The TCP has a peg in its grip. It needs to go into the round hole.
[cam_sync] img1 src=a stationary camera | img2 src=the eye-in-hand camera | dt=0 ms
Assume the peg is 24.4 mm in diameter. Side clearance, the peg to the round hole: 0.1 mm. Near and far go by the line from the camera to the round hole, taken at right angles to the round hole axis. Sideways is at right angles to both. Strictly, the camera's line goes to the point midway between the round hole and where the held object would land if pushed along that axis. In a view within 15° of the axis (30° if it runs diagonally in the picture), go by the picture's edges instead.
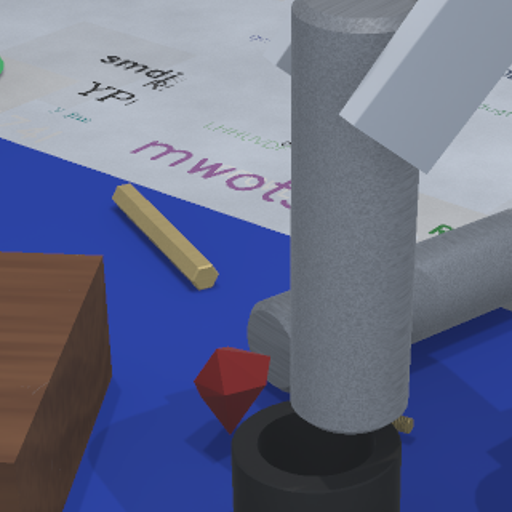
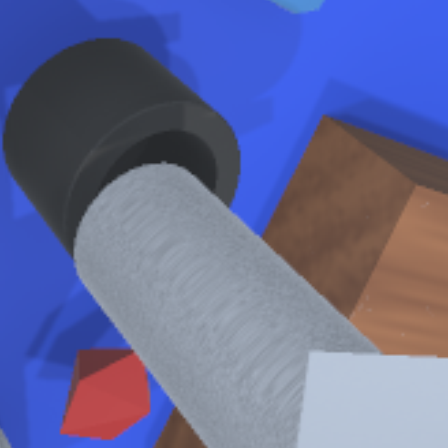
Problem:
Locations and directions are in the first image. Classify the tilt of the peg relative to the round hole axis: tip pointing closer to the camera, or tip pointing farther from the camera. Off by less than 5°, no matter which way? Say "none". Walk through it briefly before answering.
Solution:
Tip at (349, 405)
50 mm back along its center line: (354, 189)
If it were straight, that would be at (350, 186)
The difference has a component of 3.0 px closer to the camera
At about 2.23 px/mm, that's 3.0 / 2.23 = 1.3 mm
Its back end leans asin(1.3 / 50) = 1° that way, so its tip points farther from the camera
Answer: none
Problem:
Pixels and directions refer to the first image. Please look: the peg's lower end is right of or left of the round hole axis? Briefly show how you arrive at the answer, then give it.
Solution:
Tip at (349, 405), round hole at (316, 442)
Gap along the axis ≈ 7.0 mm
Pushed straight in, it lands at (348, 434)
Its miss has a component of 32.3 px right
Scale that way ≈ 4.81 px/mm
Offset = 32.3 / 4.81 = 6.7 mm
Answer: Right
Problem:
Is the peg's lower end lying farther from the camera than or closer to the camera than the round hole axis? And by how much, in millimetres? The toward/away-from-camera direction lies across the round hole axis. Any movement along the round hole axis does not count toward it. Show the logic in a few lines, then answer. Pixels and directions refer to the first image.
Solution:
The first image: tip at (349, 405), round hole at (316, 442)
The second image: tip at (137, 225), round hole at (157, 194)
Let g be the gap along the axis, d the offset away from the first image's camera, and s the offset to the right in the first image
s ≈ 6.7 mm
In the first image it looks 7.5 mm out along the axis: 0.83 g + 0.56 d - 0.01 s = 7.5
In the second image it looks -5.8 mm across the axis (right is positive): -0.88 d - 0.47 s = -5.8
Solving: g = 7.1 mm, d = 3.0 mm
Answer: Farther, 3.0 mm
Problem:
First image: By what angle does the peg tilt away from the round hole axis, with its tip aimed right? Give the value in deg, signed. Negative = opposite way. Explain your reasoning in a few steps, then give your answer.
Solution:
Tip at (349, 405)
50 mm back along its center line: (354, 189)
If it were straight, that would be at (350, 186)
The difference has a component of 4.4 px right
At about 5.22 px/mm, that's 4.4 / 5.22 = 0.8 mm
Its back end leans asin(0.8 / 50) = 1° that way, so its tip points left
Answer: -1
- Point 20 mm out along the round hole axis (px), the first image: (316, 359)
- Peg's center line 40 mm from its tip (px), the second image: (260, 362)
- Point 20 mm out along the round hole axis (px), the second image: (212, 253)
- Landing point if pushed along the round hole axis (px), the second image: (119, 205)
